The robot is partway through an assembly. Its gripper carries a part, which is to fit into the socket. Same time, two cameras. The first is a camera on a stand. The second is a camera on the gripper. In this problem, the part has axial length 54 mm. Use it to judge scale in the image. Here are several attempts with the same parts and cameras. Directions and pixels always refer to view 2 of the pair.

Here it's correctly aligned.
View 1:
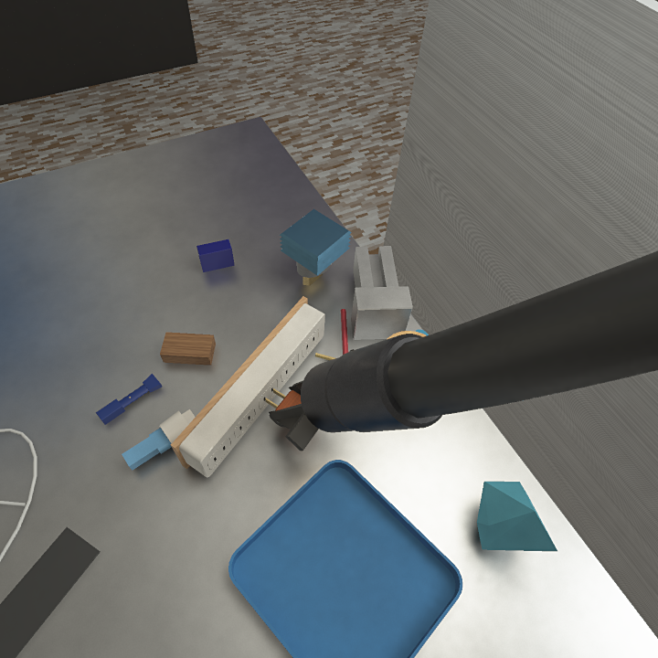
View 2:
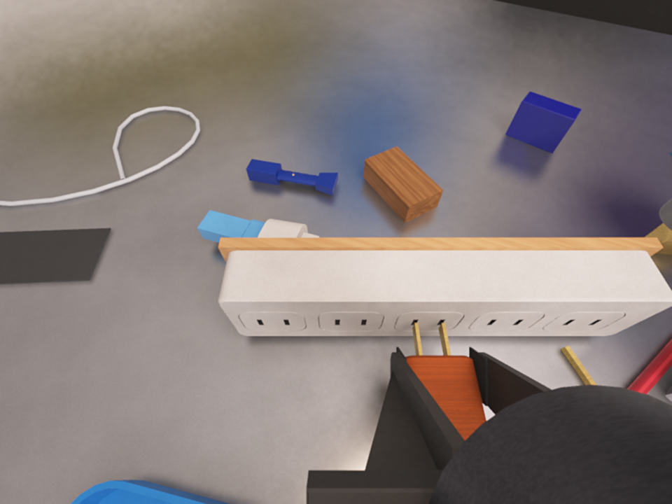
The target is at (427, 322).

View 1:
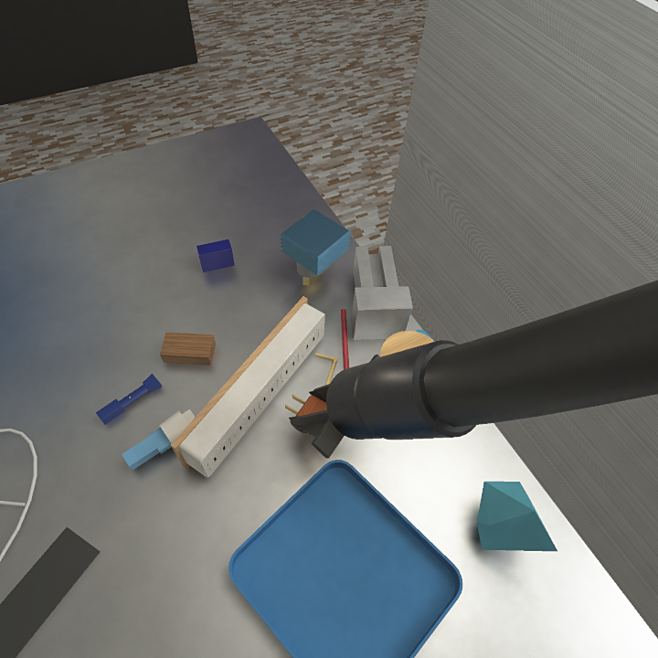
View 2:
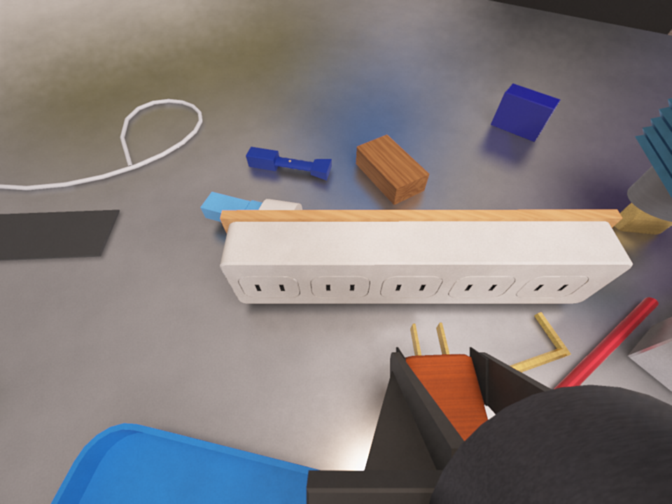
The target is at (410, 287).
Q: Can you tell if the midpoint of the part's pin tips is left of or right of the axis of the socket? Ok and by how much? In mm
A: Right, 4.8 mm

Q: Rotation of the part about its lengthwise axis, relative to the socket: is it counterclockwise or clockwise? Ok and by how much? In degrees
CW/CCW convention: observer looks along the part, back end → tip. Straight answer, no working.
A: Clockwise, 0.1°

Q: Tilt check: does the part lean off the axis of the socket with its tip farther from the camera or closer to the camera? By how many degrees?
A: Farther, 0.7°

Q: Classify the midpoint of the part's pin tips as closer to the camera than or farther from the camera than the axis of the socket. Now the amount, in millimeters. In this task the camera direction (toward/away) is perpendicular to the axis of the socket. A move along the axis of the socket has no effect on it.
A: Closer, 3.2 mm
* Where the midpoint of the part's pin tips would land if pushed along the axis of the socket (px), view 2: (419, 283)
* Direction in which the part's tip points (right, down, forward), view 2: [-0.04, -0.82, 0.58]
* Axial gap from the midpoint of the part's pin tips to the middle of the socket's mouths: 22.4 mm

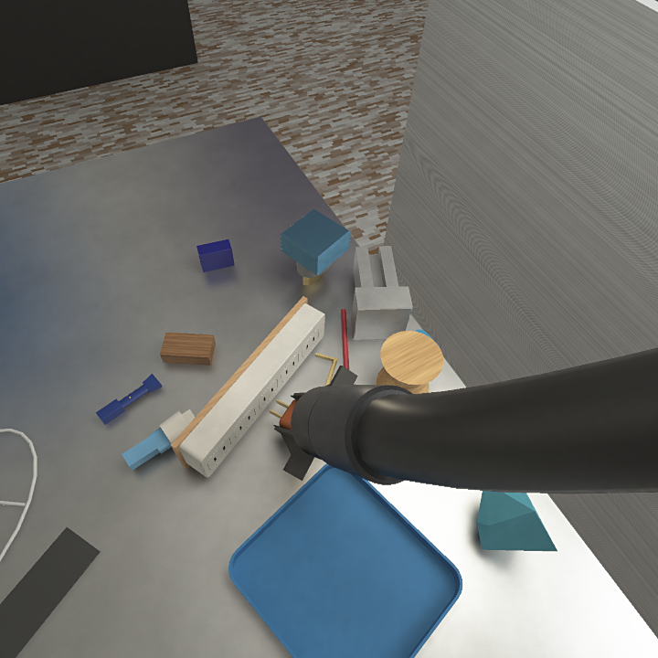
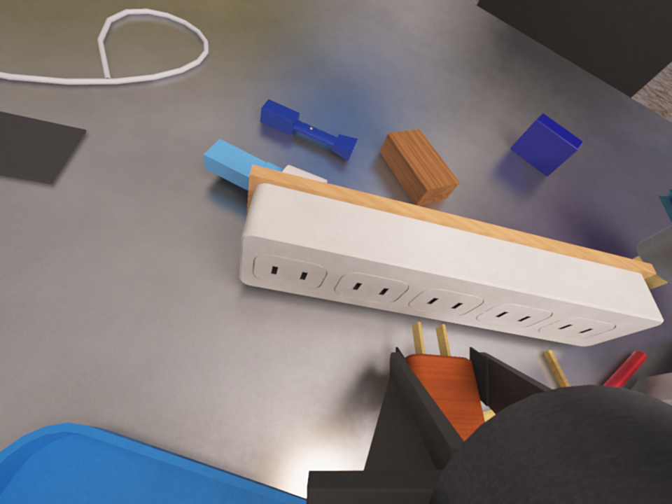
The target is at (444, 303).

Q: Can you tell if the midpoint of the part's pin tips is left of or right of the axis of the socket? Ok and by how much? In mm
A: Left, 8.4 mm

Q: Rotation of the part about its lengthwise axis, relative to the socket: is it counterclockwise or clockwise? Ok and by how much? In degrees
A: Counterclockwise, 0.2°

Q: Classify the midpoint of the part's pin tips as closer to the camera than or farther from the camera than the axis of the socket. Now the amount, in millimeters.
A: Farther, 5.6 mm
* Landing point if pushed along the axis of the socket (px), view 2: (427, 308)
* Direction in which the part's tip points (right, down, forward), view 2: [0.00, -0.83, 0.55]
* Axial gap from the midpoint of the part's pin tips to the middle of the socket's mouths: 8.2 mm

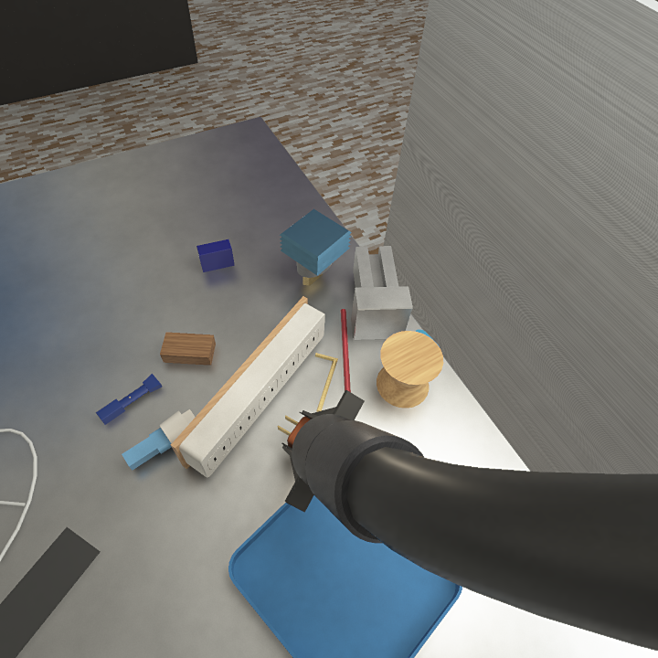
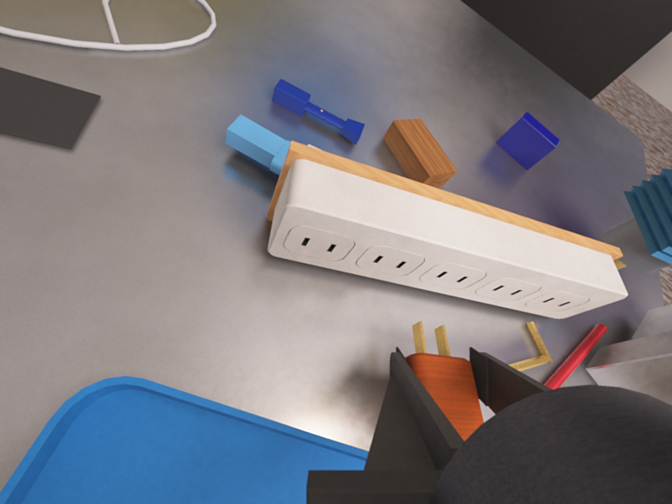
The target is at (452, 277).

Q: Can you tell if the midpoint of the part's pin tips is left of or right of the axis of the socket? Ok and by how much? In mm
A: Left, 14.2 mm

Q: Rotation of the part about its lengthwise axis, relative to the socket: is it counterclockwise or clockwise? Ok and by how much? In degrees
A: Clockwise, 0.6°

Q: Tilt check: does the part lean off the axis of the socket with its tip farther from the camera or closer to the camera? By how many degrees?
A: Farther, 1.7°

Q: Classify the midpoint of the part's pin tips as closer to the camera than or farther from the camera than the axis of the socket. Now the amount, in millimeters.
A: Closer, 7.3 mm
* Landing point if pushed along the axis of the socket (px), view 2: (423, 273)
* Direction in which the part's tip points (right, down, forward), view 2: [0.00, -0.83, 0.55]
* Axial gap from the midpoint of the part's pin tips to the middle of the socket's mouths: 27.6 mm
